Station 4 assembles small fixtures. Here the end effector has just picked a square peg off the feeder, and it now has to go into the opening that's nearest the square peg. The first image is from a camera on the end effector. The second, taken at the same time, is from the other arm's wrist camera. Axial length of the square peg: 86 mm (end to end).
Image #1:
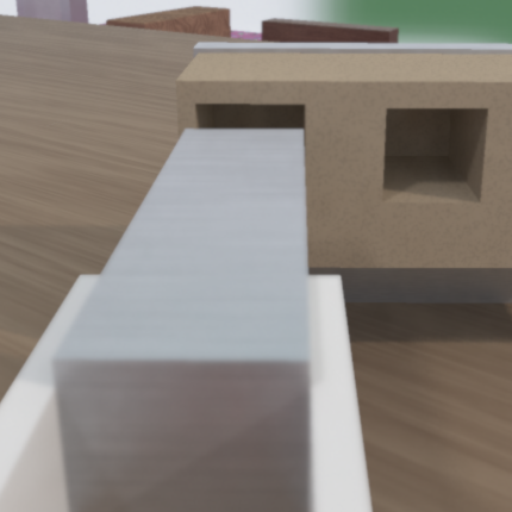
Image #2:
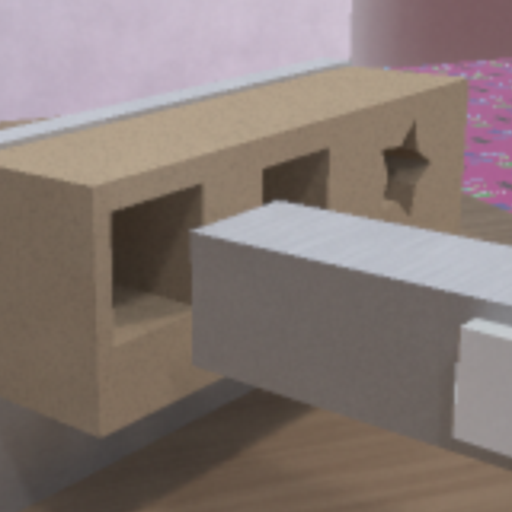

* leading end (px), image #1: [245, 184]
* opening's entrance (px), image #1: [251, 155]
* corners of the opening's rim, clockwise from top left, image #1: [195, 103], [305, 104], [304, 205], [199, 205]
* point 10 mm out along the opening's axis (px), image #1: [248, 168]
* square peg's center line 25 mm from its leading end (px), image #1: [235, 229]
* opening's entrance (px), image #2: [159, 263]
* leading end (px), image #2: [235, 281]
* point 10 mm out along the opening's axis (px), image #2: [193, 272]
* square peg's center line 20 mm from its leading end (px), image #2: [314, 301]
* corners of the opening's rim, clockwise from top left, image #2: [110, 211], [203, 182], [203, 308], [113, 347]
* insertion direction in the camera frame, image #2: [-0.71, -0.19, 0.68]
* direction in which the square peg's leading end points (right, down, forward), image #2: [-0.71, -0.19, 0.68]
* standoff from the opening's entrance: 21.6 mm
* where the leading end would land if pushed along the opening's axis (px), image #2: [159, 261]
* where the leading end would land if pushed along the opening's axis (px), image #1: [251, 154]
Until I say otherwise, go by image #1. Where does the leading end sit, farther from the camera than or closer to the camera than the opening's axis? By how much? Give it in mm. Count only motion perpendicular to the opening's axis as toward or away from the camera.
0.4 mm closer
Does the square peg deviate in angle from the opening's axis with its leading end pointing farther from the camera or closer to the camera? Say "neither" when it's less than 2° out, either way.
neither
